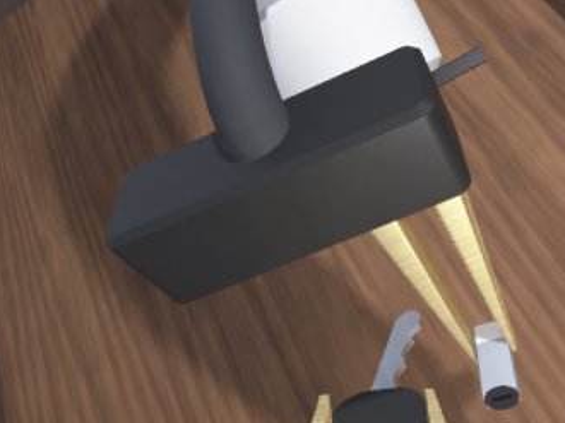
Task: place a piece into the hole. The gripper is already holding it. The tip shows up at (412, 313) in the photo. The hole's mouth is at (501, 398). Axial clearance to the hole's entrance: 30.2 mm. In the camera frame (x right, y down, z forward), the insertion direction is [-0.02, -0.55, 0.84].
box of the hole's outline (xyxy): [490, 393, 513, 402]
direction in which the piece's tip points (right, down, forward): [0.20, -0.60, 0.77]
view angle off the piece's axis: 46 deg
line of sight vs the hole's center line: 48 deg
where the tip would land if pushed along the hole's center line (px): (412, 252)

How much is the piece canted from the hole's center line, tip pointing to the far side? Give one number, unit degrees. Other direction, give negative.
-3

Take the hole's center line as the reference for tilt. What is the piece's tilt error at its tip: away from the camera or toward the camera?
The tip is off by 3° toward the camera.

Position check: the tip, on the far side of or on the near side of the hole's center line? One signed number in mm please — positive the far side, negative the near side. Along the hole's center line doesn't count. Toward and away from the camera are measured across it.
-71.5

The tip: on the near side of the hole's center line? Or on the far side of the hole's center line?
near side

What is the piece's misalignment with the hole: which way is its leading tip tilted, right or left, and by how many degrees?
Right, 13 degrees

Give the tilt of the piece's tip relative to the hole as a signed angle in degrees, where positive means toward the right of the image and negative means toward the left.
+13°

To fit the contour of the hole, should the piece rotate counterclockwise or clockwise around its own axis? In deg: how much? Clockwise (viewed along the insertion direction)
Hard to tell from this view: somewhere between 16 deg clockwise and 13 deg counterclockwise. A closer look or another angle would help.
